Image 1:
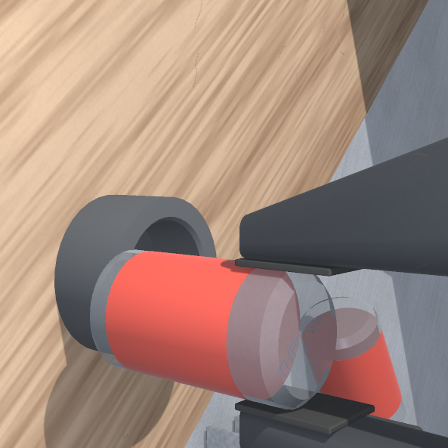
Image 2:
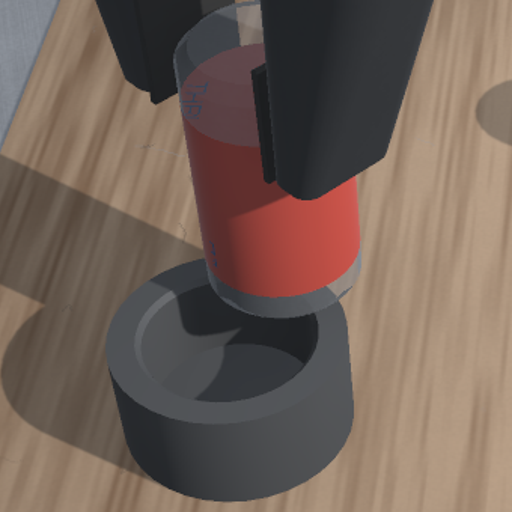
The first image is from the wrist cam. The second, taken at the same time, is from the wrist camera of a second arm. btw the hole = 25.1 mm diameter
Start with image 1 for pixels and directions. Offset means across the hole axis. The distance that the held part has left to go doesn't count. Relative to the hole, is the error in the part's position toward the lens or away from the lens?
Toward the lens
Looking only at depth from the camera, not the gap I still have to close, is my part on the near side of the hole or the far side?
It's on the near side.
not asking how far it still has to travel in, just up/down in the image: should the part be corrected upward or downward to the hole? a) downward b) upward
b
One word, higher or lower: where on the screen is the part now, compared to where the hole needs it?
lower
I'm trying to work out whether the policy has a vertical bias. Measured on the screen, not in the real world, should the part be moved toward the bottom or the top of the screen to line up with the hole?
Top
